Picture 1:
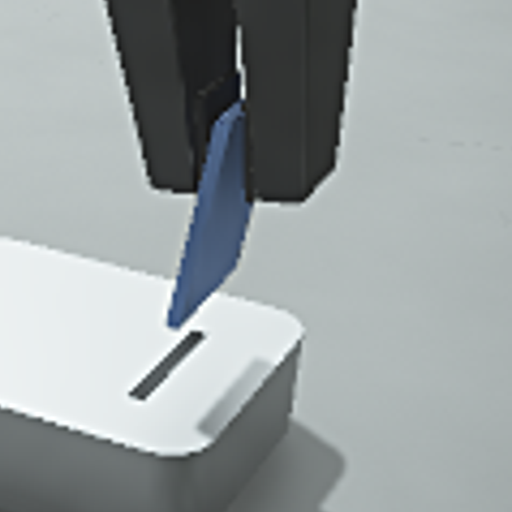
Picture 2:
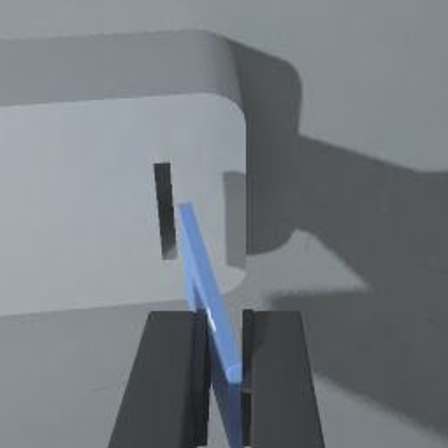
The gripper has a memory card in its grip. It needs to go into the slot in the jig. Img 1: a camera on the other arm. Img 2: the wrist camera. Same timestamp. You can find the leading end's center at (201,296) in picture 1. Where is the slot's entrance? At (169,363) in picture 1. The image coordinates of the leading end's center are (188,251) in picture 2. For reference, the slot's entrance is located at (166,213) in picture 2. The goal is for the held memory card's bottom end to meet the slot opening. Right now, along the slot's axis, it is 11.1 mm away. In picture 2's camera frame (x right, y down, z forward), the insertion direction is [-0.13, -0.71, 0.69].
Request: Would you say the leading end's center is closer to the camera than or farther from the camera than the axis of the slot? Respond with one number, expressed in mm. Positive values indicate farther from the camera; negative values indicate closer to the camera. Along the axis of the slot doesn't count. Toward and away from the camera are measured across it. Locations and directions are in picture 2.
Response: -2

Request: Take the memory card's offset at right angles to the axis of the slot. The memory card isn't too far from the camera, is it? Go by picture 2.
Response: No, it isn't.

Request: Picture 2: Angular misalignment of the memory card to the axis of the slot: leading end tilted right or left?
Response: left

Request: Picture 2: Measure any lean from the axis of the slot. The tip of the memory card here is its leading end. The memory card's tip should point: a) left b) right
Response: b

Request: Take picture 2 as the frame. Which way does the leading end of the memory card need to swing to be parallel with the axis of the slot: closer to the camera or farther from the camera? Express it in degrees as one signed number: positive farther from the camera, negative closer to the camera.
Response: 0

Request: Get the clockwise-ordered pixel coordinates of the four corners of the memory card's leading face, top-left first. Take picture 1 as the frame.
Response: (224,263), (236,268), (177,332), (163,326)

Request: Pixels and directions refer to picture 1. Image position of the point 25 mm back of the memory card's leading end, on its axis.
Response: (242,142)

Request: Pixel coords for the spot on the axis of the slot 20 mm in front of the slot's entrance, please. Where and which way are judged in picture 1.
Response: (181,239)

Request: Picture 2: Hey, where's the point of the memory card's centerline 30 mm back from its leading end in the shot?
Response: (233,402)

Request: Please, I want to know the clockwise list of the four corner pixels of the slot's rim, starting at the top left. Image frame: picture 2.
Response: (153,163), (169,162), (177,259), (162,260)

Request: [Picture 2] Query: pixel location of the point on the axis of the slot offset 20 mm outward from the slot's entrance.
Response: (172,303)

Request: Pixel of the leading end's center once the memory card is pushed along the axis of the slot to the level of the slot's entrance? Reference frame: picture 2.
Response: (184,204)

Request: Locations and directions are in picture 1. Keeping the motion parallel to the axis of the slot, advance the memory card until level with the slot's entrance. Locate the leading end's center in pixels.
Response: (194,364)
